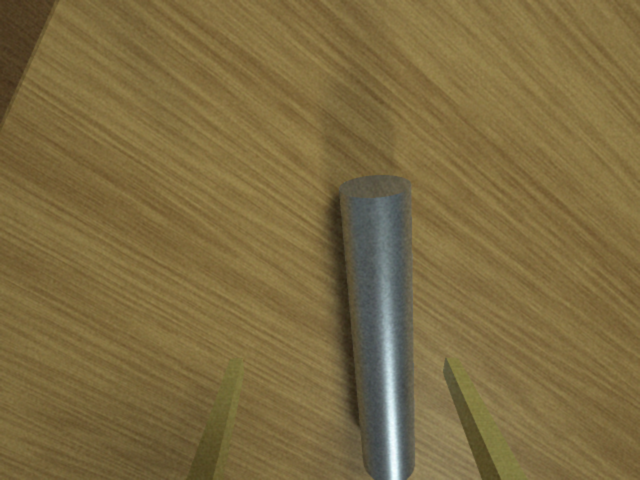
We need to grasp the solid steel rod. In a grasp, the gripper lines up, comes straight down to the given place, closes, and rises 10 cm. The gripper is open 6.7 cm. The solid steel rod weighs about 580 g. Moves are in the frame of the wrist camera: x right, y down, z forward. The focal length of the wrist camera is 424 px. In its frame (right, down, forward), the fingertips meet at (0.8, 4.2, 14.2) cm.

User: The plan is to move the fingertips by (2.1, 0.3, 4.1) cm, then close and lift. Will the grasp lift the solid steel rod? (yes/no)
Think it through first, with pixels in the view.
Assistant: Open fingertips: (308, 344) and (464, 343)
Their height above the table: 1.2 cm
Way in: clear.
The fingers overlap it by 1.4 cm from their tips.
Width at the pads: 2.6 cm
Once gripped, the pads press on it about 5° from head-on.
Weight: about 580 g
Center of mass: (382, 345), 0.0 cm horizontally from the middle of where it's gripped
The pads can hold that.
Answer: yes
